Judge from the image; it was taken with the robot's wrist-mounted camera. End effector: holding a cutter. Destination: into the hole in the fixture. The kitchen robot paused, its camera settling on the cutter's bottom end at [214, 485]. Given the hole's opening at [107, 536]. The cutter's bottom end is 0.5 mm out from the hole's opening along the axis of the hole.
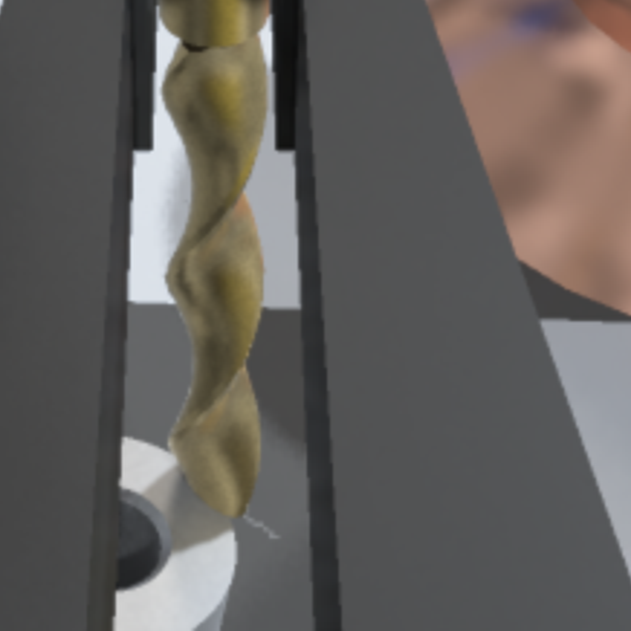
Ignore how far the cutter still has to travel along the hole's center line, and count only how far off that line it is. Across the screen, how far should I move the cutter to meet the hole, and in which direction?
8.1 mm to the left

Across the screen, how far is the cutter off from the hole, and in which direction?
8.1 mm to the right

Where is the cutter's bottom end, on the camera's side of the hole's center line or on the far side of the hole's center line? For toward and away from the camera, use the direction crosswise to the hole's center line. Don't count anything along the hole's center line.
Far side

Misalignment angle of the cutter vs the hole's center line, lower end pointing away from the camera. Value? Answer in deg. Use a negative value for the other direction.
5

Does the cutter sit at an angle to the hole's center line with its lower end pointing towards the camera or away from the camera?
Away

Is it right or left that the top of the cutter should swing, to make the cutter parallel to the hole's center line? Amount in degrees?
8° right
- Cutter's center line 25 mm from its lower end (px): [214, 290]
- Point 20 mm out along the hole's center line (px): [140, 370]
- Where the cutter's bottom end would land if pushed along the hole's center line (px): [213, 488]
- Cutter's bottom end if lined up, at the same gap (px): [108, 532]
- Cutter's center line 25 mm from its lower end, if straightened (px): [261, 277]
